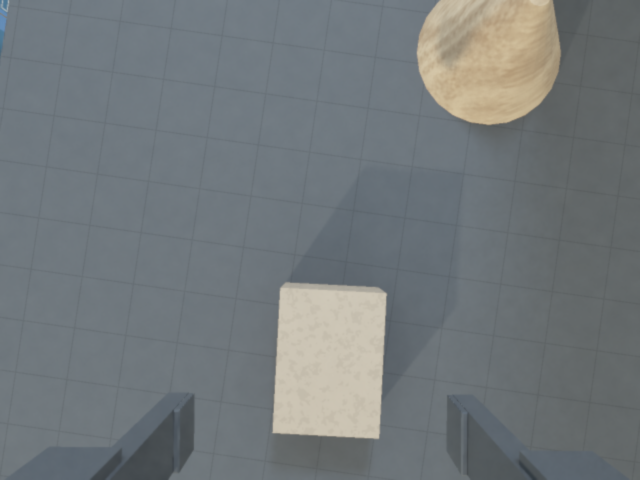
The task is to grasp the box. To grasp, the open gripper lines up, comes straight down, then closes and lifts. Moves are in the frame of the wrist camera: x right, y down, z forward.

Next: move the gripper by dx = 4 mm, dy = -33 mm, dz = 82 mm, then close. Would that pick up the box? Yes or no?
Yes

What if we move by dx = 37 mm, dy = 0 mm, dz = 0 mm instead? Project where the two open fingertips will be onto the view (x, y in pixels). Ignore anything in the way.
(302, 420) and (554, 422)

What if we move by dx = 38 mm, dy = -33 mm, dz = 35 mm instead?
(308, 309) and (516, 310)
